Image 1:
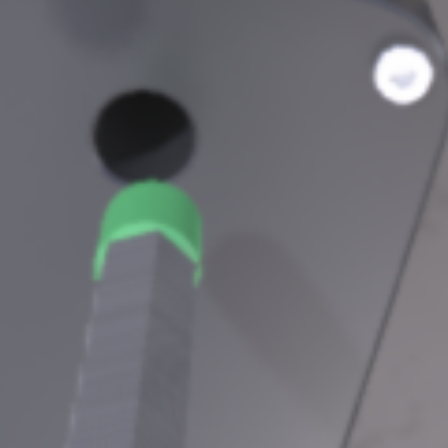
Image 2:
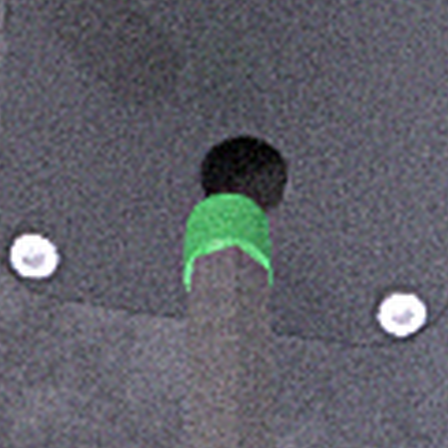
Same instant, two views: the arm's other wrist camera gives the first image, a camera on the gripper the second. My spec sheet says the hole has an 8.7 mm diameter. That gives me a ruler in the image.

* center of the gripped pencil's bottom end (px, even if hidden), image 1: x=153, y=223
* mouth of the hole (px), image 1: x=143, y=139
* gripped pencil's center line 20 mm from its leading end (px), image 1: x=139, y=332
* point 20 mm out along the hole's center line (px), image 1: x=130, y=227
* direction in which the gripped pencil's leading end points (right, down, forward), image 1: [0.01, -0.30, 0.95]
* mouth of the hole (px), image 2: x=243, y=179
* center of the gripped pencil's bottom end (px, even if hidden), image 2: x=227, y=227
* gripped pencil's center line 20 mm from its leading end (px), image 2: x=228, y=338
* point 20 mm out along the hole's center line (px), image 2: x=244, y=280
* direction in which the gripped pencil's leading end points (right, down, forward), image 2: [0.00, -0.65, 0.76]
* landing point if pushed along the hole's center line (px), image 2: x=227, y=160
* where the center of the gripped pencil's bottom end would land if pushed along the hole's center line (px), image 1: x=160, y=163
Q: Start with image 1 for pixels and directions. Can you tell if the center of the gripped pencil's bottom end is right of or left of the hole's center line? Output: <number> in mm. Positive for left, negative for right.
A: -1.7
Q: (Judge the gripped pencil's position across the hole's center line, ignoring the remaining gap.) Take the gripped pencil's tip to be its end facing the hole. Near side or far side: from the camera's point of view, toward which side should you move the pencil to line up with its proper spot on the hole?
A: Near side
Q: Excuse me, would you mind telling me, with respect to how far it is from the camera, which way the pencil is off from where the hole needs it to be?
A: Too far from the camera
